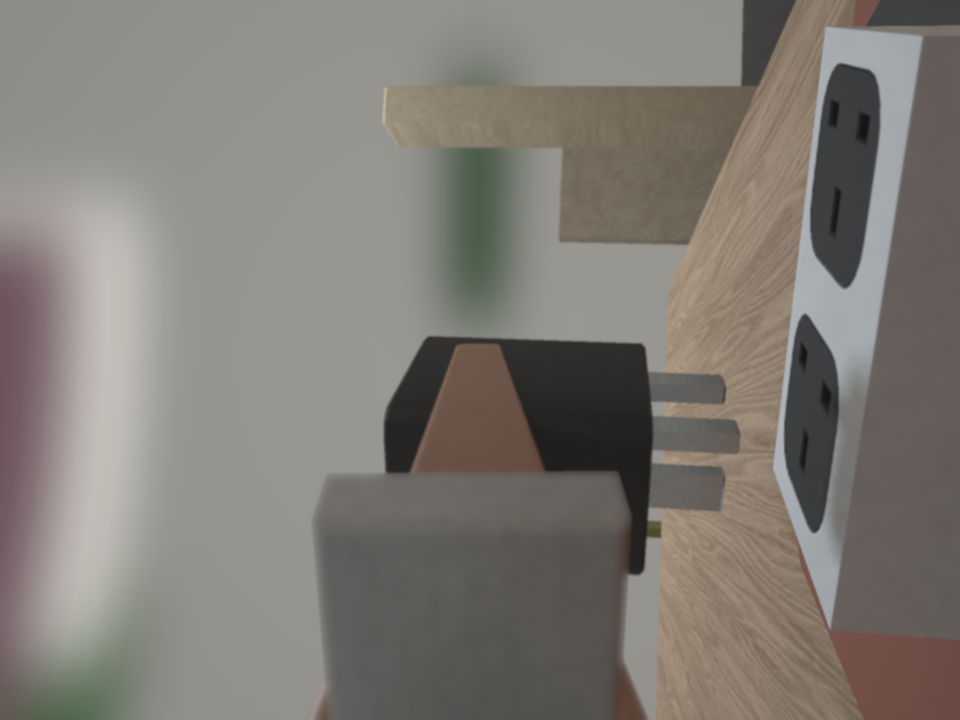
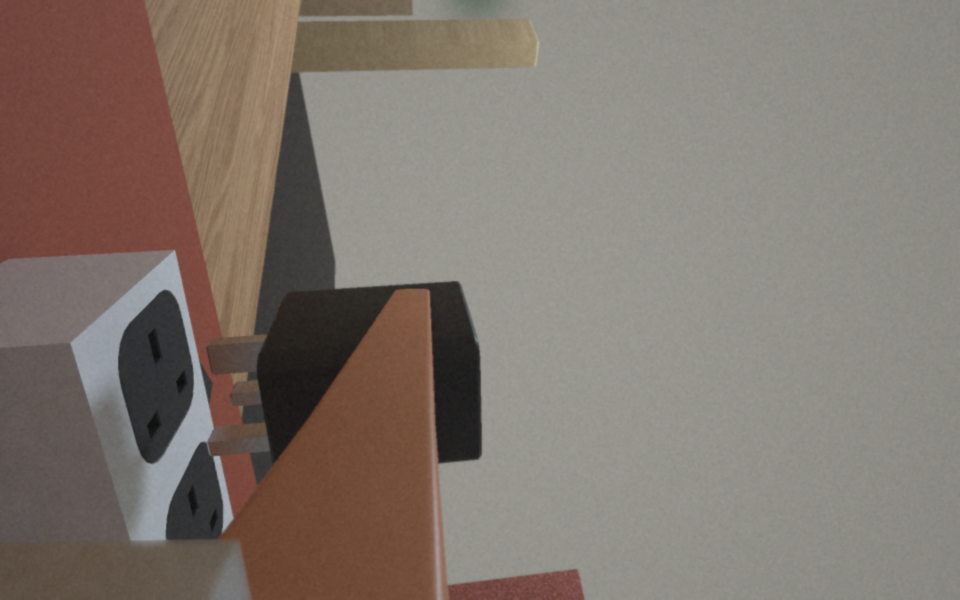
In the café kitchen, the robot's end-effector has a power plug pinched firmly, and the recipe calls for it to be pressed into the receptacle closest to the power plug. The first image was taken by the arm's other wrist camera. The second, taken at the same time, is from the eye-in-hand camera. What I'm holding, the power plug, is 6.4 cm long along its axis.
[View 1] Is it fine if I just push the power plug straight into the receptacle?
No. Shift the power plug 8 mm up in the image and 11 mm farther from the camera. Then push it straight in.
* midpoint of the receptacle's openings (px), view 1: (807, 419)
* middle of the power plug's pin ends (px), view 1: (726, 455)
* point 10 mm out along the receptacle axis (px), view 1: (758, 416)
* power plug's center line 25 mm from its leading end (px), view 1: (598, 449)
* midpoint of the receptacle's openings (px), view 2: (161, 372)
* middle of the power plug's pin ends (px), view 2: (215, 383)
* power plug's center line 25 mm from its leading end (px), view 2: (318, 375)
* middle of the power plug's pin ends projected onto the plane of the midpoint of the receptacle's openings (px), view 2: (140, 389)
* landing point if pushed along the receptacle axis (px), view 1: (820, 460)
